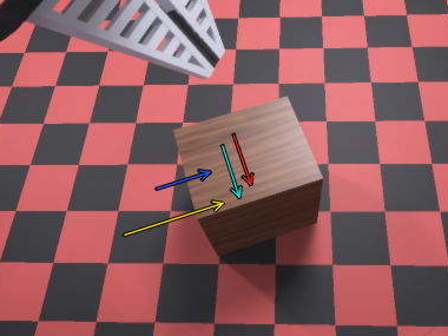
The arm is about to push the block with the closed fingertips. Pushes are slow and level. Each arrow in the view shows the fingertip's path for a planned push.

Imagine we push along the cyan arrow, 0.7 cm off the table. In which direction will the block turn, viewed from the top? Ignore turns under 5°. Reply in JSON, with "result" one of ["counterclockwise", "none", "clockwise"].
{"result": "counterclockwise"}

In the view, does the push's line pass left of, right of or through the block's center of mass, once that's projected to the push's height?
Left of it

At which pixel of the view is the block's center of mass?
(250, 180)

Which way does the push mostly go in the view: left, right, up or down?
down

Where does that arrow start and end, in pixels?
From (222, 145) to (239, 197)
